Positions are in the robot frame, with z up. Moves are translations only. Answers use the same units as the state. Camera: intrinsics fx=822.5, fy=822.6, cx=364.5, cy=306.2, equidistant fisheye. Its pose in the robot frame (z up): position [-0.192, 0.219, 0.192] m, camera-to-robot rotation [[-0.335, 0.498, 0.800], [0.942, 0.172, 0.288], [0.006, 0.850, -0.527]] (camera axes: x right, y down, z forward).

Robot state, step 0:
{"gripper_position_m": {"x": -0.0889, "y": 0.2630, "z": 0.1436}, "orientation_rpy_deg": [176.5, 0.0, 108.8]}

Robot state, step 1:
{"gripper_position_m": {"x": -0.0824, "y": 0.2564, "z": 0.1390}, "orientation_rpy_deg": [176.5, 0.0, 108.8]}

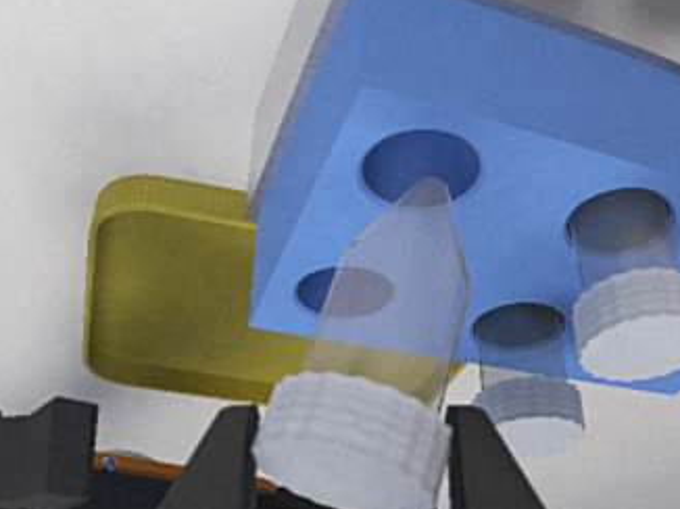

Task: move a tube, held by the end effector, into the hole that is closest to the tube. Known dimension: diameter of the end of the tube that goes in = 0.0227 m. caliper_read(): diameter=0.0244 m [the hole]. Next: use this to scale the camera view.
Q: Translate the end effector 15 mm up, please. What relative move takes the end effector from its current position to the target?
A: {"x": 0.0000, "y": 0.0000, "z": 0.0150}
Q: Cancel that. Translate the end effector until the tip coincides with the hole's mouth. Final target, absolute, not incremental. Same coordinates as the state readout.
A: {"x": -0.0709, "y": 0.2596, "z": 0.1254}
